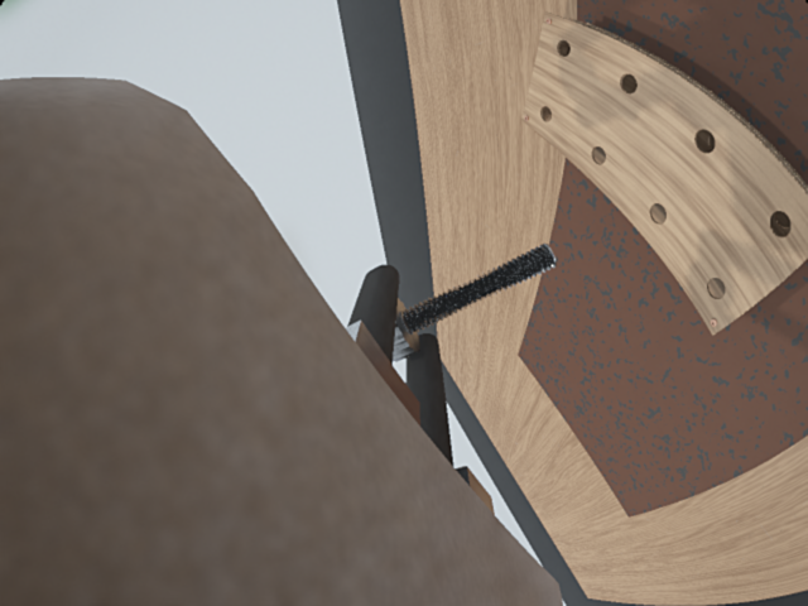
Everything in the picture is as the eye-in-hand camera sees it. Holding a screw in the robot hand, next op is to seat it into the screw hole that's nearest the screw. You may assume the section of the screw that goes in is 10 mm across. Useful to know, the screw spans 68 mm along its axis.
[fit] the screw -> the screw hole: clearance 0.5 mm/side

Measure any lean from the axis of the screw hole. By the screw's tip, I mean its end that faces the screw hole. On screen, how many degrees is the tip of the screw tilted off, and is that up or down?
5°, up

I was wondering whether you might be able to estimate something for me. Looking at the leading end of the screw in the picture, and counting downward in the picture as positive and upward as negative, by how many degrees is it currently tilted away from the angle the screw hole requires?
-5°

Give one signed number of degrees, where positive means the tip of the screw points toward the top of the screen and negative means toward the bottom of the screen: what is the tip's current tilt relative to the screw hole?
5

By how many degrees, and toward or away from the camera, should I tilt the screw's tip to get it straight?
24 degrees, away from the camera.

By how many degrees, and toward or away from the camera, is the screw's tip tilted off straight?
24 degrees, toward the camera.

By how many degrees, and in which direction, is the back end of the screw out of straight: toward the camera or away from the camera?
24°, away from the camera
